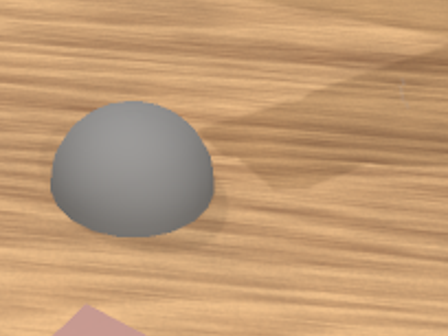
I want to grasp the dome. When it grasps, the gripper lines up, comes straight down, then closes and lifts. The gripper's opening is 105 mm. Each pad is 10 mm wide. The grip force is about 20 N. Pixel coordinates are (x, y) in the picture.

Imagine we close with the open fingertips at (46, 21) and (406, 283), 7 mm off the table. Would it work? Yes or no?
No
